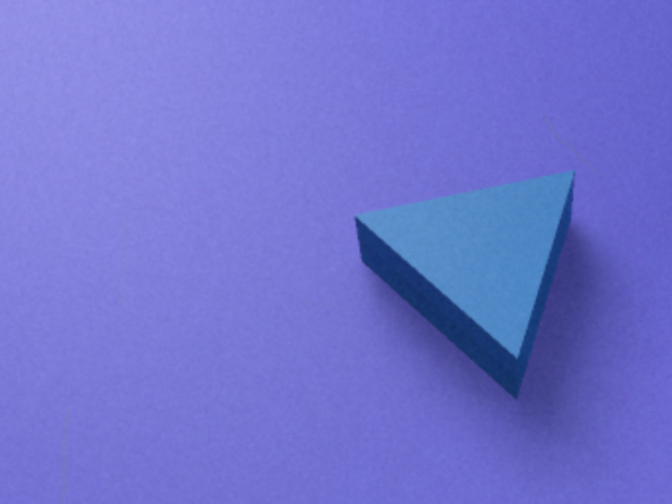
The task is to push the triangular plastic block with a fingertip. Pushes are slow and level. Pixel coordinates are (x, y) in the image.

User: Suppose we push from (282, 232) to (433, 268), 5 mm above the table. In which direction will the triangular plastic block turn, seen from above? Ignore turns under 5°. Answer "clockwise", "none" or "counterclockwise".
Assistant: none
